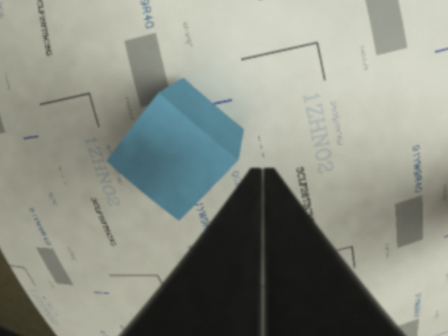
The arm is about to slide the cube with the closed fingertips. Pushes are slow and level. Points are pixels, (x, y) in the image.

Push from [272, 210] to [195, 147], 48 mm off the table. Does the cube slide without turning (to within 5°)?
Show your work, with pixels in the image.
In the image, it goes mostly left.
The center of mass is at [180, 145]. Projected to the push's height, it's at [173, 154].
The push's line passes above the center of mass.
Pushing left, above the center of mass, turns it counterclockwise.
Answer: No.
